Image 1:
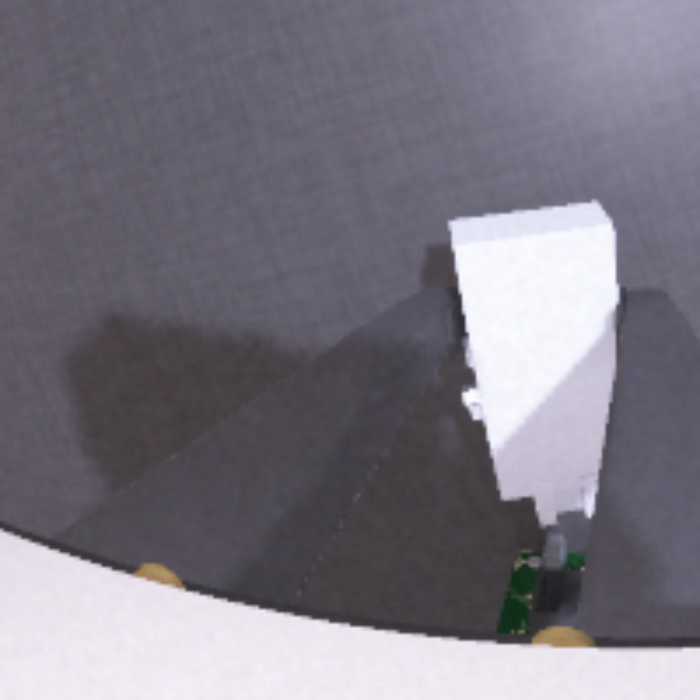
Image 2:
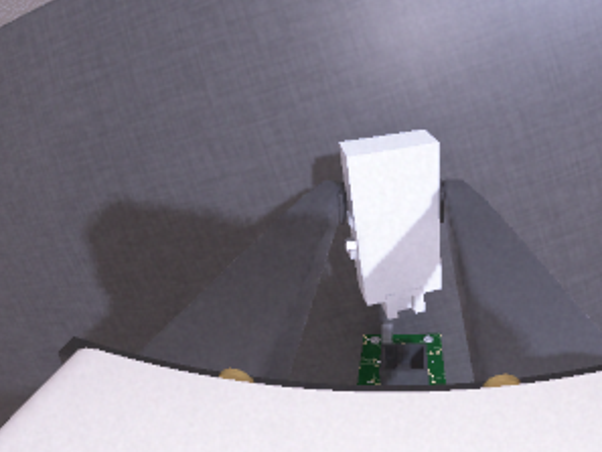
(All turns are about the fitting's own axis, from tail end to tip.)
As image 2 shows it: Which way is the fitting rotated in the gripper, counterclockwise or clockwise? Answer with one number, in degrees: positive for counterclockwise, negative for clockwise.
18

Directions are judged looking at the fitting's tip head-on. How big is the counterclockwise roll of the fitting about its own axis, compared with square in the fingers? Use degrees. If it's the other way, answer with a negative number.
-18
